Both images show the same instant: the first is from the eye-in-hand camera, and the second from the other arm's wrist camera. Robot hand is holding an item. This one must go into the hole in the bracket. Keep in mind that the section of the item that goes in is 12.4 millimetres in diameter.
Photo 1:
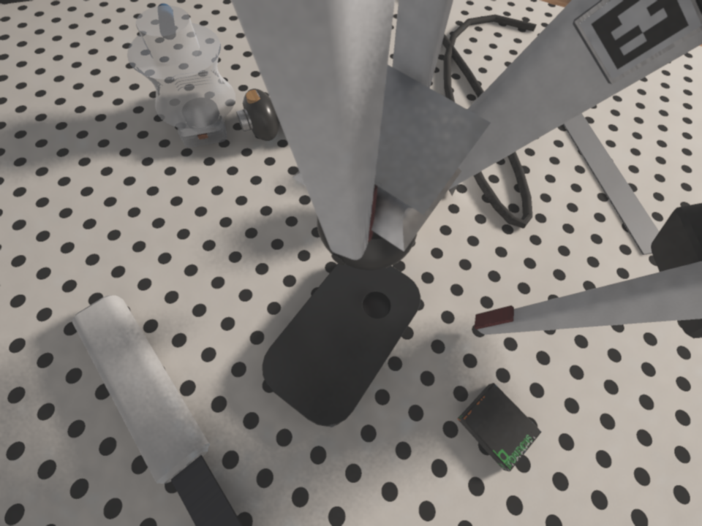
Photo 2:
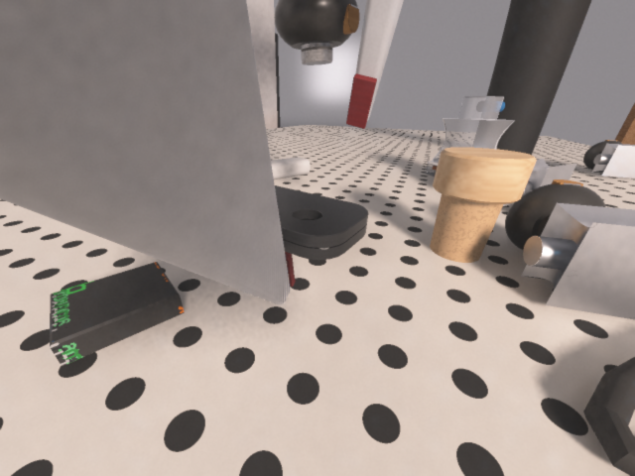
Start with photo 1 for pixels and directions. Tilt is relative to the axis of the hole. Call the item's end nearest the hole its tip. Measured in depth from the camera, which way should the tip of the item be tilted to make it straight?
Toward the camera

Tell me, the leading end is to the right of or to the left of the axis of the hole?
Left

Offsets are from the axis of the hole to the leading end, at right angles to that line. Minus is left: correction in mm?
12 mm

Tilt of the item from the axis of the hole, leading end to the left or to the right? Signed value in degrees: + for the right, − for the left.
-3

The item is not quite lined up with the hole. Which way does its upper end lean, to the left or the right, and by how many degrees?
To the right, 3°
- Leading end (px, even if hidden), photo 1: [362, 241]
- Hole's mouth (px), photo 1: [376, 304]
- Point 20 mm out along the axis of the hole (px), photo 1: [381, 290]
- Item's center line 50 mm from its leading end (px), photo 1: [387, 140]
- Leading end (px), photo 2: [317, 63]
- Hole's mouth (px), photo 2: [307, 214]
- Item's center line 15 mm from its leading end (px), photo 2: [316, 14]
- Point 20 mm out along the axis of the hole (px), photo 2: [308, 170]
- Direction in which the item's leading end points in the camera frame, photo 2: [0.04, 0.87, 0.49]
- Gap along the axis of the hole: 59 mm
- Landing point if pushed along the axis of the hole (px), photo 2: [312, 206]
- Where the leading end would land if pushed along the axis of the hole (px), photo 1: [353, 299]

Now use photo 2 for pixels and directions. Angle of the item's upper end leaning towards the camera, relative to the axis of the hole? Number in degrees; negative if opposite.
2
